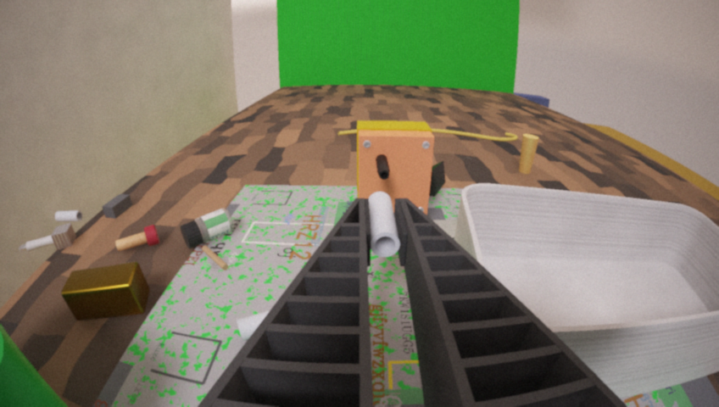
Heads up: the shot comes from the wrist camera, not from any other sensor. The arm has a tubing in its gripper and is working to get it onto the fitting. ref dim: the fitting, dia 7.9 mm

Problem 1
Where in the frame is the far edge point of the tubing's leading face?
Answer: [380, 212]

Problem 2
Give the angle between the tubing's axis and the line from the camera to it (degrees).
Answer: 26 deg

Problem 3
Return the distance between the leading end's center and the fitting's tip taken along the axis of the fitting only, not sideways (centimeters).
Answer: 2.9 cm

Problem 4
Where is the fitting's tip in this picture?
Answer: [384, 174]

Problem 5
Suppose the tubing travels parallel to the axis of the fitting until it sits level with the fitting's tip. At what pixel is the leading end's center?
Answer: [377, 180]

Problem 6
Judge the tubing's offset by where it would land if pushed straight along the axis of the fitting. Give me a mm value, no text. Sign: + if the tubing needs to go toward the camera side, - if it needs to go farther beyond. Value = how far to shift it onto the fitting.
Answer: 3

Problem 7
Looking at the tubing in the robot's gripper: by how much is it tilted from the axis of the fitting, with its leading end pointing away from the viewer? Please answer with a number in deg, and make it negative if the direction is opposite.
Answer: +1

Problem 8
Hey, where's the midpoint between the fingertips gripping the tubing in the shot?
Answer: [381, 212]

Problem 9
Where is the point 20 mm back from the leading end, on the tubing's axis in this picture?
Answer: [381, 221]

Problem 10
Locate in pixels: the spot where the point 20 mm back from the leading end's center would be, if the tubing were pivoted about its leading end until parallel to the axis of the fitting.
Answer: [381, 222]

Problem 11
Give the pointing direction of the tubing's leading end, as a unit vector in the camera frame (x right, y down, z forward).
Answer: [0.00, -0.43, 0.90]

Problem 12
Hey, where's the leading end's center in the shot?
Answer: [379, 202]

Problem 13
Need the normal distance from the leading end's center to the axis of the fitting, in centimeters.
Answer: 0.5 cm
